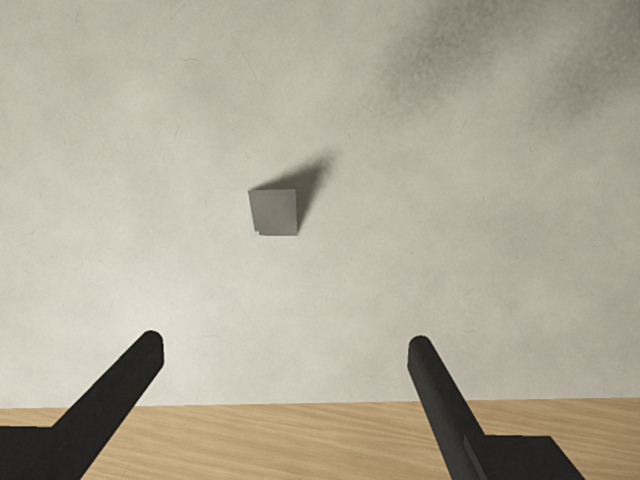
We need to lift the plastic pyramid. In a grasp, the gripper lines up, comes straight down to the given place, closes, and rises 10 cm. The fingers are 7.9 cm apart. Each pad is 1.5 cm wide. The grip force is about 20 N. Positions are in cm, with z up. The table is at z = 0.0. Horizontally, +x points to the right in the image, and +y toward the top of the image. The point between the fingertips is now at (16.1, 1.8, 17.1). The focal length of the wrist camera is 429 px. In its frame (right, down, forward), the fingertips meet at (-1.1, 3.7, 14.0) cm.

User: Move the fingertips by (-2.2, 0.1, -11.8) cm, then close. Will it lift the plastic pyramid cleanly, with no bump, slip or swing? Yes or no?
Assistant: No

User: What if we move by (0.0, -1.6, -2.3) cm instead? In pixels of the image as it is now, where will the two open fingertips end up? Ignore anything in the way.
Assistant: (189, 361) and (393, 365)

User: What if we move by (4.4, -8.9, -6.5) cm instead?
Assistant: (307, 454) and (460, 456)

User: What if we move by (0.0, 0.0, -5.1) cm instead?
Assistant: (206, 297) and (384, 301)

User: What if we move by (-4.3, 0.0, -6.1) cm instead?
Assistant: (118, 290) and (288, 293)
